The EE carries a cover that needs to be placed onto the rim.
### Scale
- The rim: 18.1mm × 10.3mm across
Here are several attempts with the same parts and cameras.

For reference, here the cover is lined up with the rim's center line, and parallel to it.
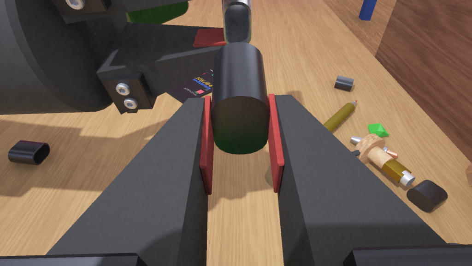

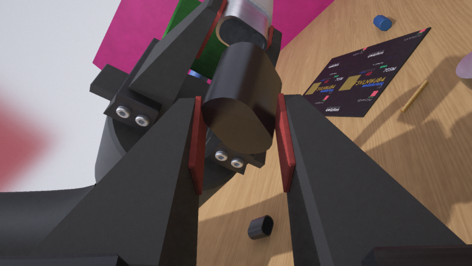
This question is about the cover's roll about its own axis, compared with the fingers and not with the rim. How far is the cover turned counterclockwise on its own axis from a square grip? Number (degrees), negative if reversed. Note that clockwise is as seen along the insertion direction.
29
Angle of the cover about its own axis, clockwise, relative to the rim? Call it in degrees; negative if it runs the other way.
27
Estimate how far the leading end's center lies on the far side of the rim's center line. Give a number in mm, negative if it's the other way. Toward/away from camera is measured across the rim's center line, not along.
2.7
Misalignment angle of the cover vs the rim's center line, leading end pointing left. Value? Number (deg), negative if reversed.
-4
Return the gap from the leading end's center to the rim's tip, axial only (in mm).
14.7 mm

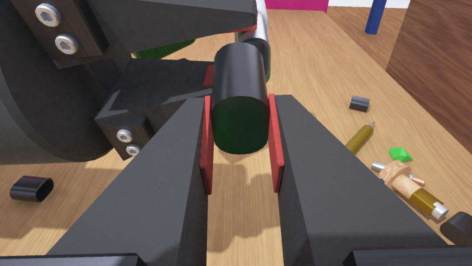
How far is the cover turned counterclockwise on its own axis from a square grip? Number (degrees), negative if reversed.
0
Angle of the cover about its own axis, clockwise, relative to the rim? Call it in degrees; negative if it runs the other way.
2
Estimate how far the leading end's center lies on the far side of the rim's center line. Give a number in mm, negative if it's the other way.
-0.5
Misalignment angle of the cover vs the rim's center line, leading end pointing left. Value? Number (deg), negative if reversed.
0
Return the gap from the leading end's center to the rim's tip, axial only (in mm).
5.5 mm

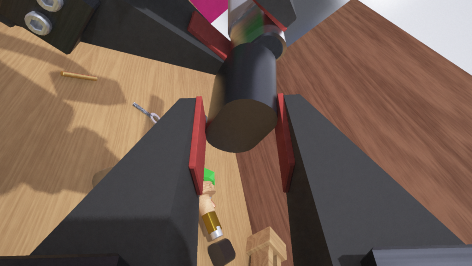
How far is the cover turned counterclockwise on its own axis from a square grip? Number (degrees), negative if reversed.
-30
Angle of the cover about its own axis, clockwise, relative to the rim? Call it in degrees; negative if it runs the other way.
-20
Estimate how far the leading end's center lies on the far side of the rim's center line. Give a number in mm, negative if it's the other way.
3.3
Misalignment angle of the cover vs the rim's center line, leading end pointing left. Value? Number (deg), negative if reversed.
-5
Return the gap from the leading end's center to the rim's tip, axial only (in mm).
2.7 mm

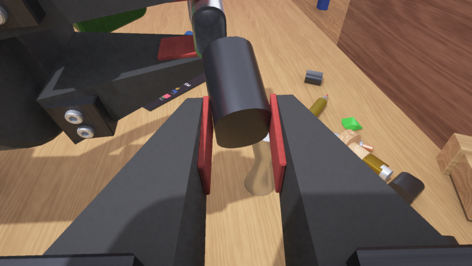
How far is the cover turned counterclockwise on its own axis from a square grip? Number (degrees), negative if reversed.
-2
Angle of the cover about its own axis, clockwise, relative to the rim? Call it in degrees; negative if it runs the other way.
-2
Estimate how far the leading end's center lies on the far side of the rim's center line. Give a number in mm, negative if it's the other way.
3.1
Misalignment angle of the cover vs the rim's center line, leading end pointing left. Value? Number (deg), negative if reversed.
2
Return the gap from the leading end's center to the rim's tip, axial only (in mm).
11.2 mm

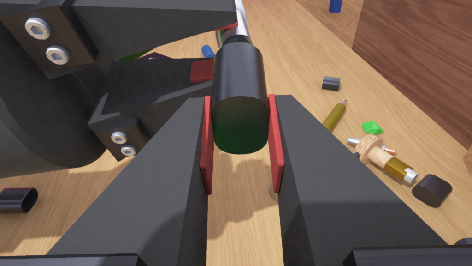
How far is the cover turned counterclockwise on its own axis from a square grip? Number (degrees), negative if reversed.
0
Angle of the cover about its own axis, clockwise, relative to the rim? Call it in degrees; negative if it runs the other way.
2
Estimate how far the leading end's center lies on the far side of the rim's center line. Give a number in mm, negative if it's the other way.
-3.1
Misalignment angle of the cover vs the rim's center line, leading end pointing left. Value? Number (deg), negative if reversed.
-7
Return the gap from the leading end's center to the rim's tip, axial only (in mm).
12.0 mm

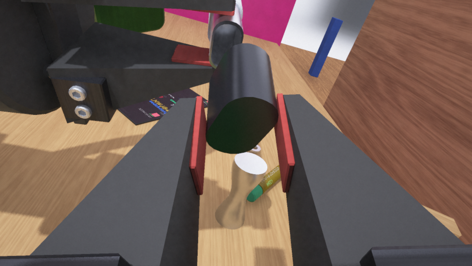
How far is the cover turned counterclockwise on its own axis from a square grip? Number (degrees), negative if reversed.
-30
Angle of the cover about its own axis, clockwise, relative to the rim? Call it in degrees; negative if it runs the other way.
16
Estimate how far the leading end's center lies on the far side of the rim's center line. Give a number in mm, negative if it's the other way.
1.5
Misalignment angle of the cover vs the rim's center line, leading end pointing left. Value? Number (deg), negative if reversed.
-2
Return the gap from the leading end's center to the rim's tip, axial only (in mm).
14.9 mm

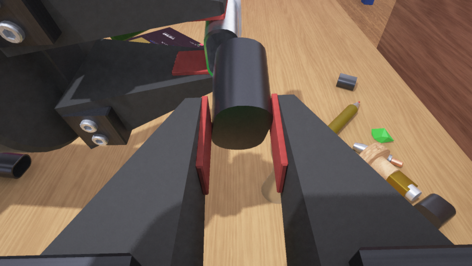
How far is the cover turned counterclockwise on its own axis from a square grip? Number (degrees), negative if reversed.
-10
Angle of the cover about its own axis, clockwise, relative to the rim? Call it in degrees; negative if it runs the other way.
10
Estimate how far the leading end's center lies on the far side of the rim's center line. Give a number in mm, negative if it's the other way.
1.2
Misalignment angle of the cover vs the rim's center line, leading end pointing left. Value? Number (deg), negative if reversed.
1
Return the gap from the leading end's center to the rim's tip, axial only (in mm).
3.1 mm
